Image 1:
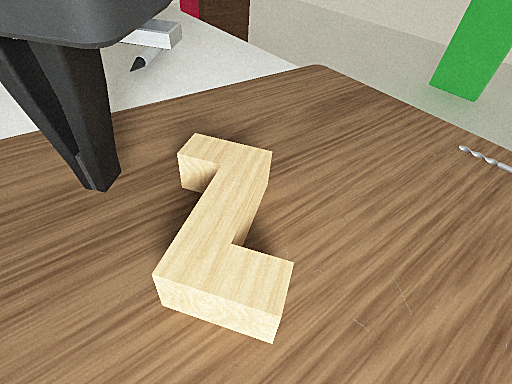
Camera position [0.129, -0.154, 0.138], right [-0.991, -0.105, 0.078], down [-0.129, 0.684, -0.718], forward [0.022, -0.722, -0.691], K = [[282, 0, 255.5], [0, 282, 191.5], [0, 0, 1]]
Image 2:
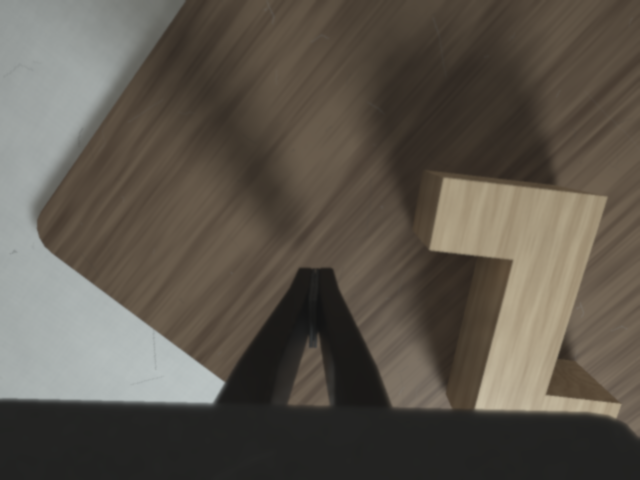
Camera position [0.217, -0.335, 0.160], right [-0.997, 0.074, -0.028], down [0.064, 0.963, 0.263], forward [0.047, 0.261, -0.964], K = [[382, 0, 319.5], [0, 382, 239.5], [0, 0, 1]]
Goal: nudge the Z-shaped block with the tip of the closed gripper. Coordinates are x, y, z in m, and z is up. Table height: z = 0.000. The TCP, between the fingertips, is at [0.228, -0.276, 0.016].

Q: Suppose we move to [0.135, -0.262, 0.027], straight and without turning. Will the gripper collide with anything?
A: Yes
